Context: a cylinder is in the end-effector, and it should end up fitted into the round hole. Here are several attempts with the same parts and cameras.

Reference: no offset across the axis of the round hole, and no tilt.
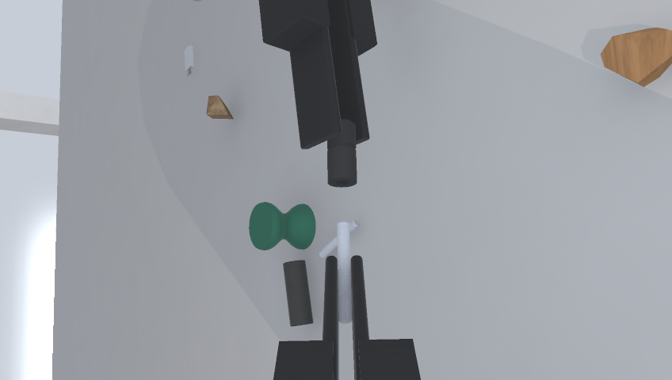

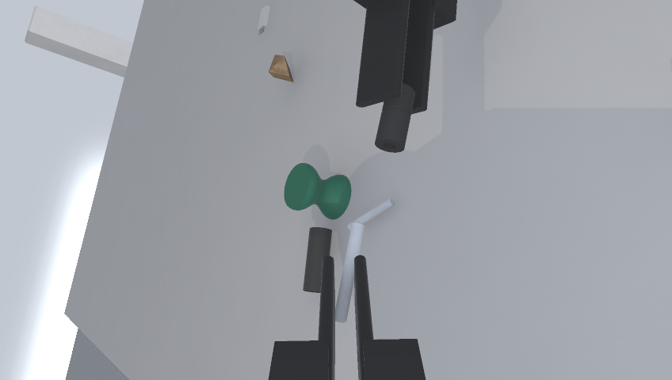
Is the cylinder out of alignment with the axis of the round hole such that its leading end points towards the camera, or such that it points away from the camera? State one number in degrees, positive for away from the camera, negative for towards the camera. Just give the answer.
1.1
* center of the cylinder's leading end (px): (358, 223)
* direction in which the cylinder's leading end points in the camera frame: [0.20, -0.92, 0.33]

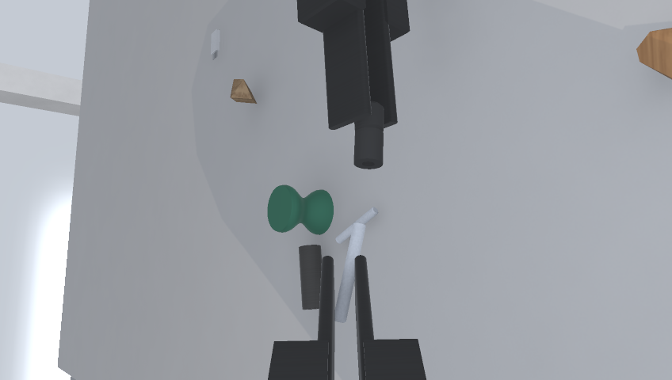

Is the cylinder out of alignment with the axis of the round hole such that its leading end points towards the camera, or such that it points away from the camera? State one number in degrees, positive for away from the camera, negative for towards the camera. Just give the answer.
0.0
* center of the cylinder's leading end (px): (360, 223)
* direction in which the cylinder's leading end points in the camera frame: [0.22, -0.93, 0.30]

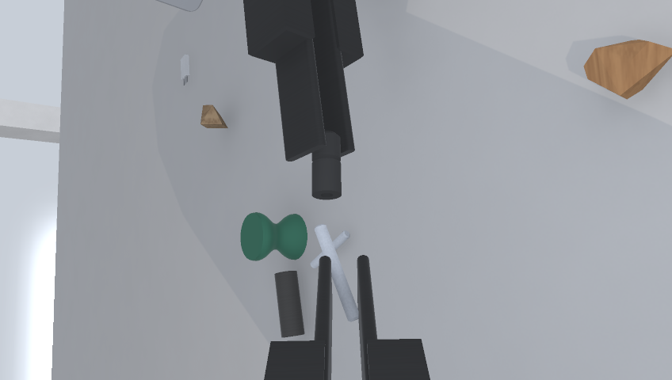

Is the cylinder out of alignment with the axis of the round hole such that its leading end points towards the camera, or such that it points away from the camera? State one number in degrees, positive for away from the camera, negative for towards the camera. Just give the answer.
0.9
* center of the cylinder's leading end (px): (319, 225)
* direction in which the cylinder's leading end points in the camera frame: [-0.35, -0.88, 0.32]

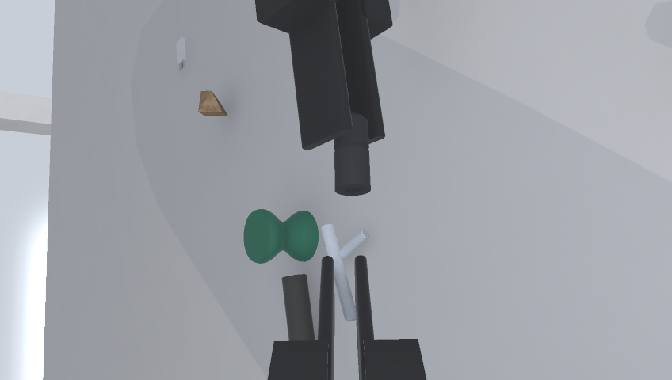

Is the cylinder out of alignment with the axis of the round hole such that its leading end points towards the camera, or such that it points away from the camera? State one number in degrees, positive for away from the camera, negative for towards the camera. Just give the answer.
6.0
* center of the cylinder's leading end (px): (326, 225)
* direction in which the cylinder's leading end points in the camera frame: [-0.25, -0.88, 0.41]

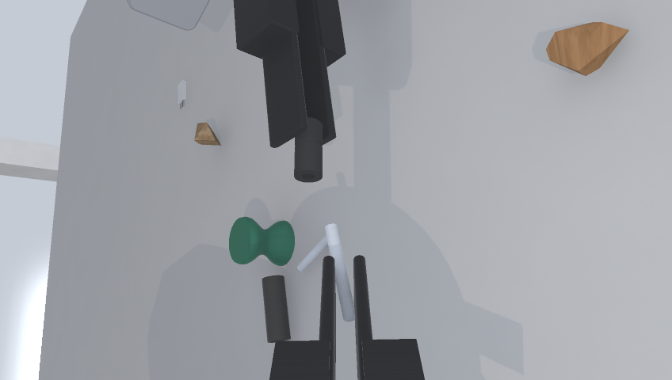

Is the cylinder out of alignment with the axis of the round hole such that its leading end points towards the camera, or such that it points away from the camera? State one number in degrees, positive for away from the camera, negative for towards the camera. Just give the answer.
1.3
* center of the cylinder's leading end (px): (330, 224)
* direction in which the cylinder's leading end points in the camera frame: [-0.19, -0.88, 0.43]

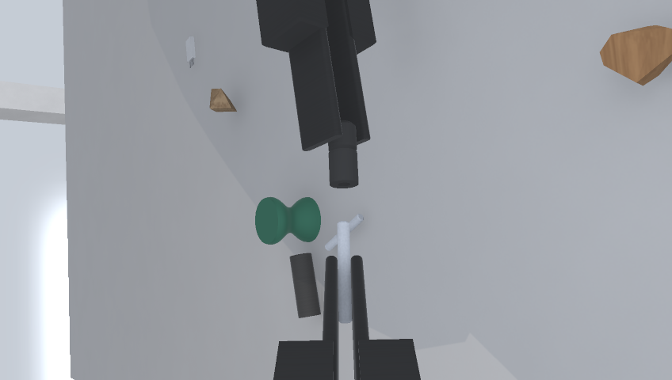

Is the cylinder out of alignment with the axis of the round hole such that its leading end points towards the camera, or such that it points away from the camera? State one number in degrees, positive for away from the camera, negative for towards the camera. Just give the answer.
2.5
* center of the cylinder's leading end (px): (343, 221)
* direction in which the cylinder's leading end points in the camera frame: [-0.02, -0.95, 0.32]
